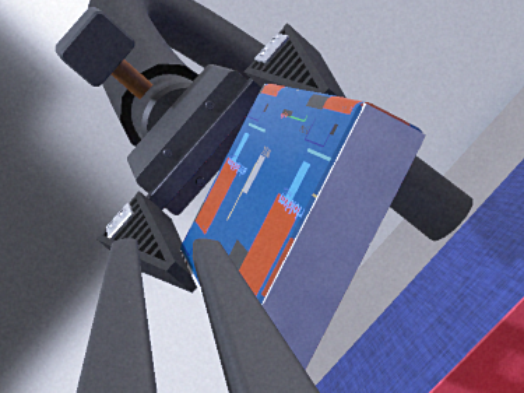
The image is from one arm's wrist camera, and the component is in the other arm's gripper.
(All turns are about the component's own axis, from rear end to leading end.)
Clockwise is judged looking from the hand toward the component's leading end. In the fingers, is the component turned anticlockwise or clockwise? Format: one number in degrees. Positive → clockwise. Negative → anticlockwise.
14
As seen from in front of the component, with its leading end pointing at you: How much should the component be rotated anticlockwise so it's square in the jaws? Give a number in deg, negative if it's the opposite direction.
-14
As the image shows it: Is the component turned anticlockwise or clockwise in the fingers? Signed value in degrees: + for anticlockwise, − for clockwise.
14
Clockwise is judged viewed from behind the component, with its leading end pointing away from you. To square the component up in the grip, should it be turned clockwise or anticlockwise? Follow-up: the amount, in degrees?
14 degrees anticlockwise
